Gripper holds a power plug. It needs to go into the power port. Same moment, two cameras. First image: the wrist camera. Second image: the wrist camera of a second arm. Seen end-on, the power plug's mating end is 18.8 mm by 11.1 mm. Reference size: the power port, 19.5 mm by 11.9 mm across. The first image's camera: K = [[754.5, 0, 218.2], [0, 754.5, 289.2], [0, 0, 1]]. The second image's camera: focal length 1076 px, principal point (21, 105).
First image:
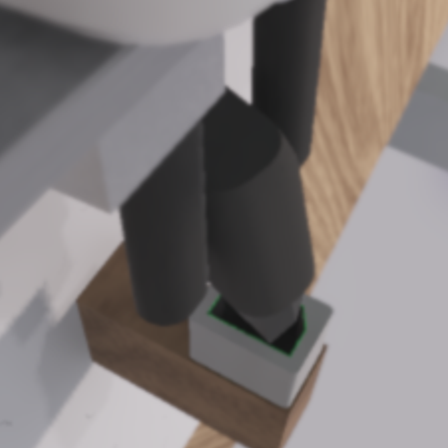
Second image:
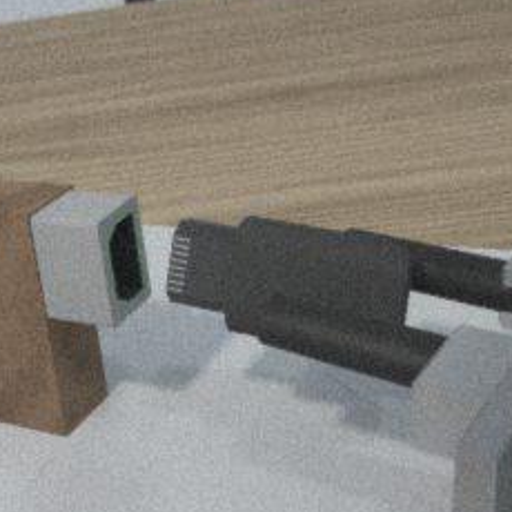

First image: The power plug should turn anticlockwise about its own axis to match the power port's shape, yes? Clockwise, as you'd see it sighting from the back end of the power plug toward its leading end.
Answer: yes

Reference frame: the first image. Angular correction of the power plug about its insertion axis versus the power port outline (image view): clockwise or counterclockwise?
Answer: counterclockwise

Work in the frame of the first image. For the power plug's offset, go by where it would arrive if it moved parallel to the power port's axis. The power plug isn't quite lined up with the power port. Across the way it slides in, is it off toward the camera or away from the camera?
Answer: toward

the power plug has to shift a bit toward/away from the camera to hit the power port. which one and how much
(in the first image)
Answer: away, 3 mm

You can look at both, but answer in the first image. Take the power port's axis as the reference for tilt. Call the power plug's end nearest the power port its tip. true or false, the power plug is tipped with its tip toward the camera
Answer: false

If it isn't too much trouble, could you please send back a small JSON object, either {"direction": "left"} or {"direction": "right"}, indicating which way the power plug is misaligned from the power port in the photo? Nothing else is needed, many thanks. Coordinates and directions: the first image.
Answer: {"direction": "left"}

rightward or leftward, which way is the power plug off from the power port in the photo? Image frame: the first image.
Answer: leftward
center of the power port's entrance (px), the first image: (261, 313)
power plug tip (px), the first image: (259, 295)
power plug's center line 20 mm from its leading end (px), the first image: (243, 241)
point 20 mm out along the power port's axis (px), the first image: (270, 261)
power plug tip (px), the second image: (176, 260)
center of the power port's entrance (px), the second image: (125, 260)
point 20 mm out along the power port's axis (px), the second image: (204, 269)
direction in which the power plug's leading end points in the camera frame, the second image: [-0.90, -0.13, 0.42]
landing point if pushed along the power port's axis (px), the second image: (131, 255)
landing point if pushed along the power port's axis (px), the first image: (255, 323)

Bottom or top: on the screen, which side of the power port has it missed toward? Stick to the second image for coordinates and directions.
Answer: top

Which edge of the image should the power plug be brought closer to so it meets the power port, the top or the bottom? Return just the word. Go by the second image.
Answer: bottom
